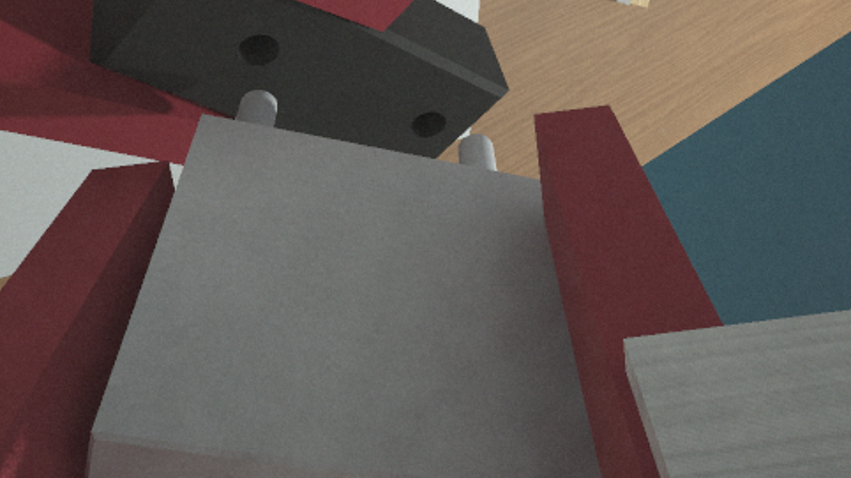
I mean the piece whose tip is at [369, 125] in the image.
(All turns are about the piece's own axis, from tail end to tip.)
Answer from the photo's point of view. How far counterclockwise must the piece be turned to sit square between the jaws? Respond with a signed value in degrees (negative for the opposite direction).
21.7
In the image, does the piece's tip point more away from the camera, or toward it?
away
